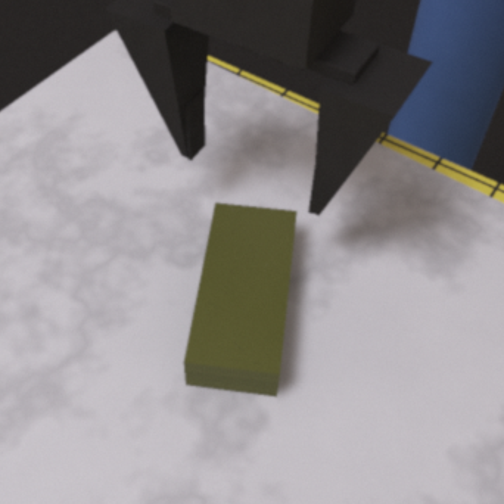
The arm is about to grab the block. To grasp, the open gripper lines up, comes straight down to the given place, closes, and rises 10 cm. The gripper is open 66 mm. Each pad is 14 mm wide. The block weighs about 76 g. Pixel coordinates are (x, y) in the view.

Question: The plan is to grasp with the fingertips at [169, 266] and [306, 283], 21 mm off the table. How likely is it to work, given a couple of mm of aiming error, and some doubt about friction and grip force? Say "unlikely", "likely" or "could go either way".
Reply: could go either way
